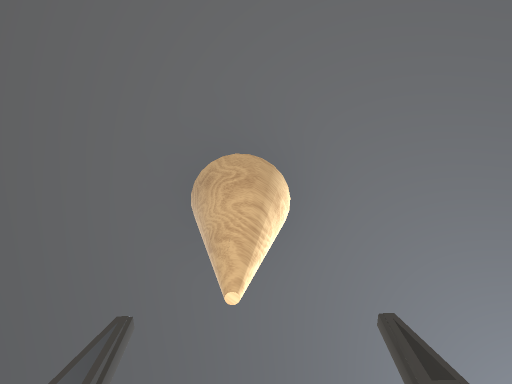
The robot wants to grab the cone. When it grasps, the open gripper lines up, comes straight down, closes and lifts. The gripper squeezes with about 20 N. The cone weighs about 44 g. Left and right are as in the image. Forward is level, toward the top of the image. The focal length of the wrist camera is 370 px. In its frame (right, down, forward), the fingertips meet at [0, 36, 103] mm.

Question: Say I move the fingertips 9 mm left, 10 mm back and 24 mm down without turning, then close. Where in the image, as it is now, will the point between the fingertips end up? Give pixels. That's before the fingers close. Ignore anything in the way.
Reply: [230, 297]

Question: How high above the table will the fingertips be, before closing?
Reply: 78 mm

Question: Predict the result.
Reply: A finger catches its edge, and pushes it aside.

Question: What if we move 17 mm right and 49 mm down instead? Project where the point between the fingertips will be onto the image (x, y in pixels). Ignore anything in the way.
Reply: [297, 239]

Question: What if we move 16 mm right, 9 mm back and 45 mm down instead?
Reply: [294, 264]
